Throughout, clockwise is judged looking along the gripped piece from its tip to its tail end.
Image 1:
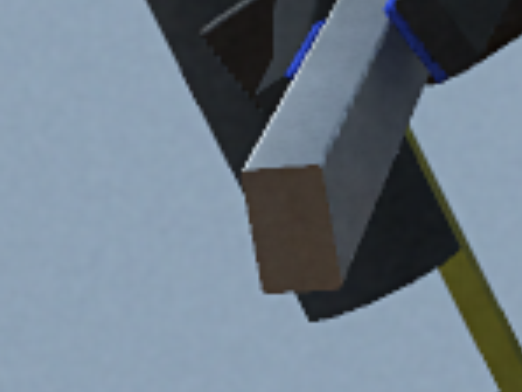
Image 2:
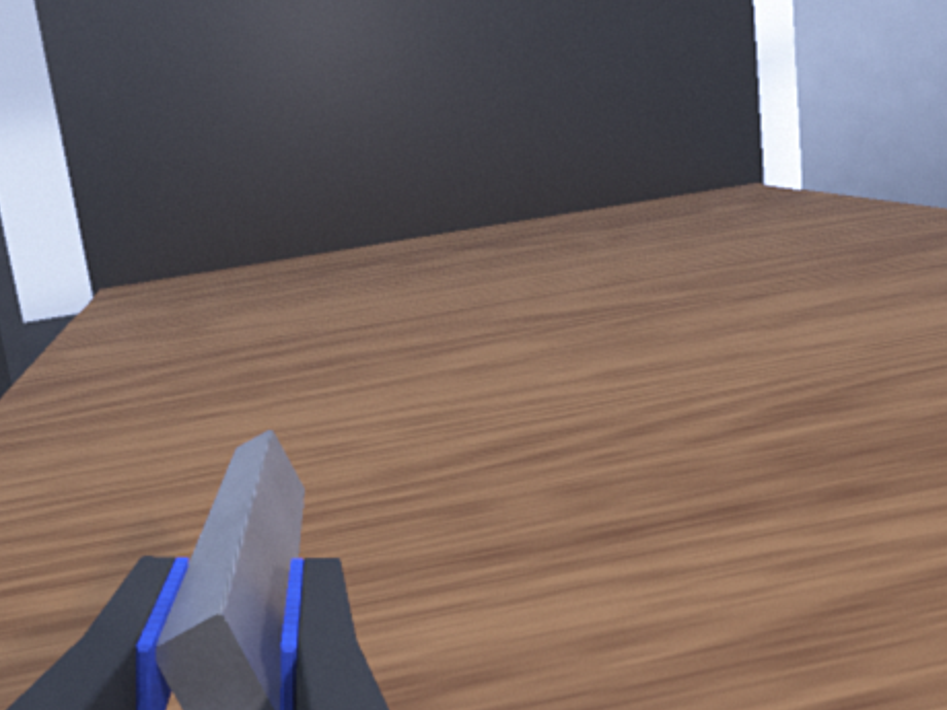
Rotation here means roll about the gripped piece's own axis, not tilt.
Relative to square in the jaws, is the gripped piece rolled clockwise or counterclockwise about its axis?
clockwise
